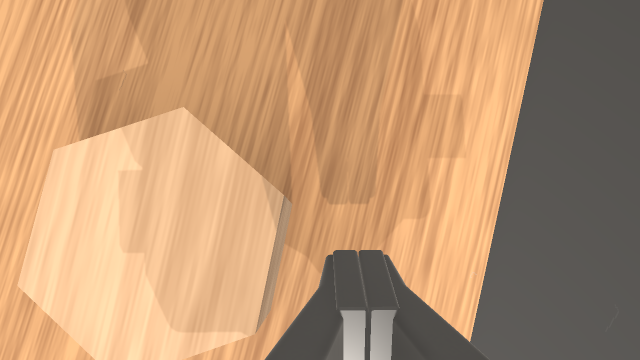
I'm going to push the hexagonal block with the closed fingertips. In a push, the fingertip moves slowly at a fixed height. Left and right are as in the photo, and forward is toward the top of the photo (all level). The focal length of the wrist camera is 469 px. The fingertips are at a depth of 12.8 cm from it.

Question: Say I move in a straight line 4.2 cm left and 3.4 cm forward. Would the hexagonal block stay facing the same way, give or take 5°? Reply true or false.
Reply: false
